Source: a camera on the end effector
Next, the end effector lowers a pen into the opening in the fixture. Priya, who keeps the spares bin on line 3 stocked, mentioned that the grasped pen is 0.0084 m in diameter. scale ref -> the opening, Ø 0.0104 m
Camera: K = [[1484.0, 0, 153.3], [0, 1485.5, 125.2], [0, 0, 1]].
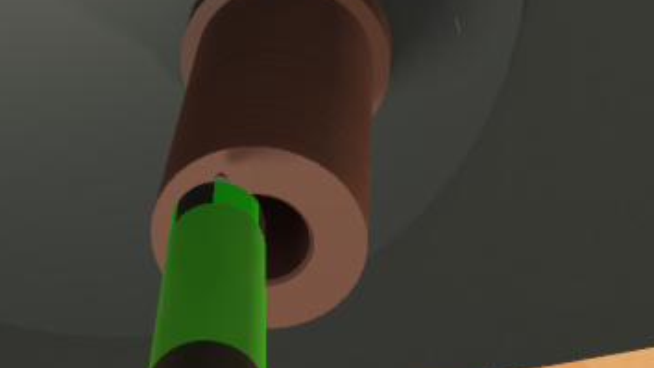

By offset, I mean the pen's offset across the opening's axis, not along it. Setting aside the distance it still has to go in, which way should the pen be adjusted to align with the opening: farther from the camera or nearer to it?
Farther

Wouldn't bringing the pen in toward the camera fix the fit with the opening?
No

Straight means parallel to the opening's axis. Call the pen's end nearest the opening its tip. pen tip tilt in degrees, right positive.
-3

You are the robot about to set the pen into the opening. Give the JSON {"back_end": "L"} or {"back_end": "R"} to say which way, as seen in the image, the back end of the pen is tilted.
{"back_end": "R"}

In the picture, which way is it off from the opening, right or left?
left

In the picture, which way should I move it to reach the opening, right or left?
right

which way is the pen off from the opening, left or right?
left

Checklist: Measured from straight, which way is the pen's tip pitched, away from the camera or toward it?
The tip is pitched 11° away from the camera.
